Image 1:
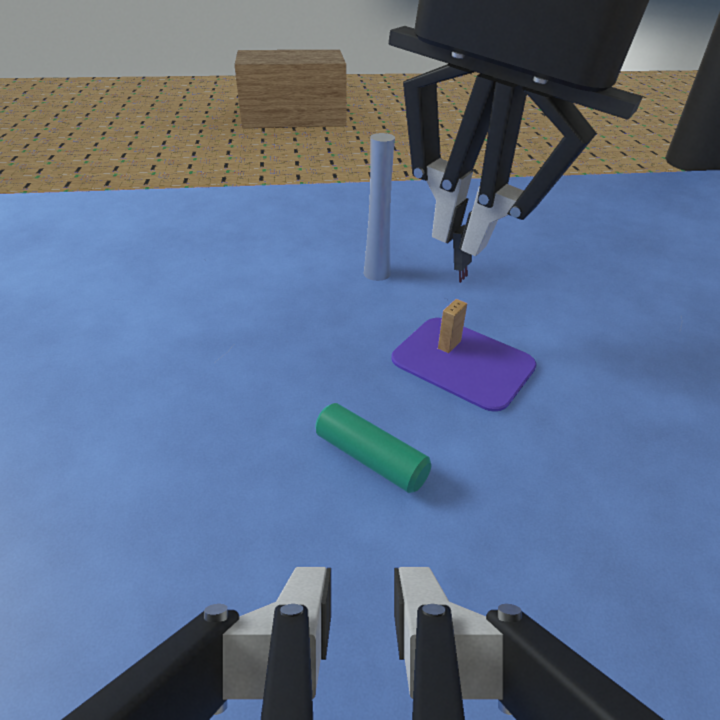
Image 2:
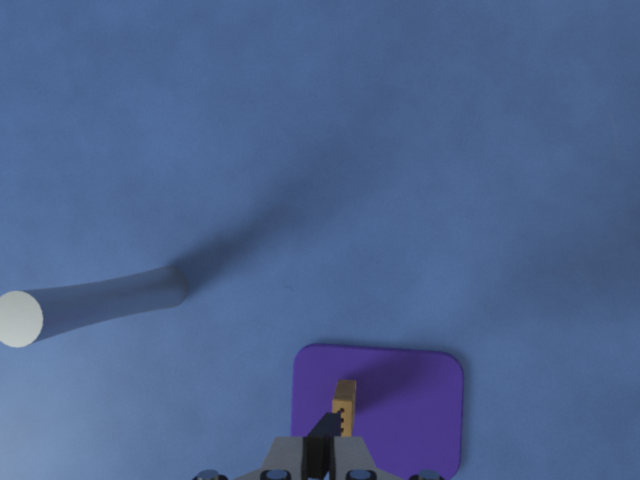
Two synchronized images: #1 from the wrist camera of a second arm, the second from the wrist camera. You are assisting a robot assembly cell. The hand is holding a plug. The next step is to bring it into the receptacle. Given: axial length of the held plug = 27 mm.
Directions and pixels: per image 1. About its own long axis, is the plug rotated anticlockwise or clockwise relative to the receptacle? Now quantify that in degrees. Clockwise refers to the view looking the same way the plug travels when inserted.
Anticlockwise, 2°
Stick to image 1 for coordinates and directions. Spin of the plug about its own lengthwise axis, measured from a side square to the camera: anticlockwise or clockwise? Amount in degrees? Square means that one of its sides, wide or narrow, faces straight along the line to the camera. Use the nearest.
Clockwise, 26°
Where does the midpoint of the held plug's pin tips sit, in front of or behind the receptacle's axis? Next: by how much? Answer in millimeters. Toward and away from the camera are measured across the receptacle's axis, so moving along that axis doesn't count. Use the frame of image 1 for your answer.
Behind, 4 mm
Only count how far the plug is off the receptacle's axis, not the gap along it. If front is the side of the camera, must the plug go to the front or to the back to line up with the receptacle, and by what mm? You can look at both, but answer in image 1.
To the front, 4 mm.
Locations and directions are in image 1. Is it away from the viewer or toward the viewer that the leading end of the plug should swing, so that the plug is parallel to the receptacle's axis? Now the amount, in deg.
Away, 4°
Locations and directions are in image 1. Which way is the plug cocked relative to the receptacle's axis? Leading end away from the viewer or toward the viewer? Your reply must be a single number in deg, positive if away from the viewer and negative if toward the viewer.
-4
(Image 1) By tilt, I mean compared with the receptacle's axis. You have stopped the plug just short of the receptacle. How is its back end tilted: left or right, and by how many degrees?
Left, 9°
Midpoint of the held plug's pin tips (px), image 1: [463, 279]
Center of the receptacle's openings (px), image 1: [455, 306]
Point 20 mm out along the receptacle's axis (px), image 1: [460, 273]
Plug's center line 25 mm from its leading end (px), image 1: [462, 233]
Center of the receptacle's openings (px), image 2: [342, 420]
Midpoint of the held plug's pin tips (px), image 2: [339, 422]
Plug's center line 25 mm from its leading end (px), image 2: [317, 454]
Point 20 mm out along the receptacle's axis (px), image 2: [337, 443]
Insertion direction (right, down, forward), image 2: [0.11, 0.00, 0.99]
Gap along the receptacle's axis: 15 mm
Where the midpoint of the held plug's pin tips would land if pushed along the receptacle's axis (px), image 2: [342, 407]
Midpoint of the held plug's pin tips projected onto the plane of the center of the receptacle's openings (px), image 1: [459, 302]
